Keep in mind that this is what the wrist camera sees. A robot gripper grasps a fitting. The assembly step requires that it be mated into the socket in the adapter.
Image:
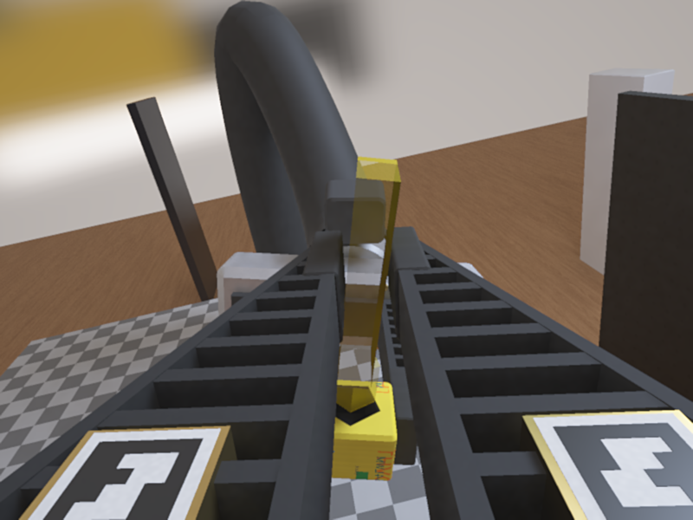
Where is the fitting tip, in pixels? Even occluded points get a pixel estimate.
(351, 394)

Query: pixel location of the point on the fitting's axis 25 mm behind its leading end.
(358, 333)

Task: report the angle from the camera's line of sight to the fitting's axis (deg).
46

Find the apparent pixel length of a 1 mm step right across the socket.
3.0

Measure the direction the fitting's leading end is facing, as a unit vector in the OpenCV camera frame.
[-0.08, 0.88, 0.47]

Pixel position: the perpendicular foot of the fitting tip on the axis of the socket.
(351, 394)

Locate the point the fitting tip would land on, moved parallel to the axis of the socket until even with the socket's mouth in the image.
(350, 402)

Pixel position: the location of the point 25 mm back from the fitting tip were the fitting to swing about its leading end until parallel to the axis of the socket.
(355, 331)

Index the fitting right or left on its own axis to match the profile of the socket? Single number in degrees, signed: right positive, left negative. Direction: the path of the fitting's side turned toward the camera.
1

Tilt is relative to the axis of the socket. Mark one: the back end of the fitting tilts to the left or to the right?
right

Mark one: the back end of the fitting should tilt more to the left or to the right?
left

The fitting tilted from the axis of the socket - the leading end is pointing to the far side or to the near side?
Far side

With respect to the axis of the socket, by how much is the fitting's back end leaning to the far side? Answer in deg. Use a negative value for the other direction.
-2

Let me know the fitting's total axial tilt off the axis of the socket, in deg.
3
